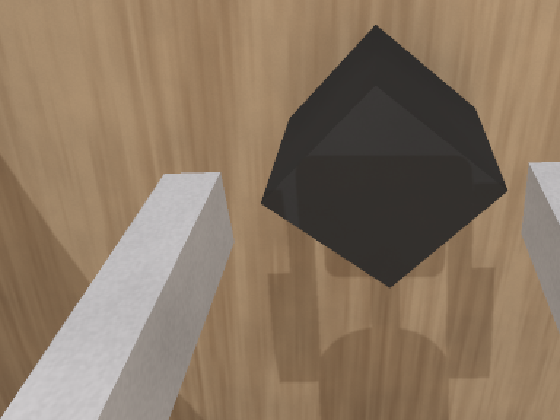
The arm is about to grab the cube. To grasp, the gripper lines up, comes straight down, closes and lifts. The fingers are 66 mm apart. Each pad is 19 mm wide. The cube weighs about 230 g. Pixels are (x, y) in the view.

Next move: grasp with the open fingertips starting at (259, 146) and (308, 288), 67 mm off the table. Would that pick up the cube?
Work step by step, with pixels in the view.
Way in: clear.
Between the pads: nothing. They close 4 mm short of it.
Answer: No
